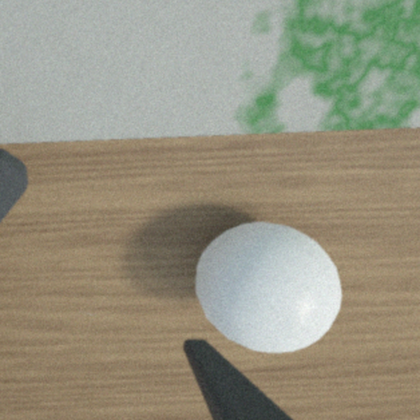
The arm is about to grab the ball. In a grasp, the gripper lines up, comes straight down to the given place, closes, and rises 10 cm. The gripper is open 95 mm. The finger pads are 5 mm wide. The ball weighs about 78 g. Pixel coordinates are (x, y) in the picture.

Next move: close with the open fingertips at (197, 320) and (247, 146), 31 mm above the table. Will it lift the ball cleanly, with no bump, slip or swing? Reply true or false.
false
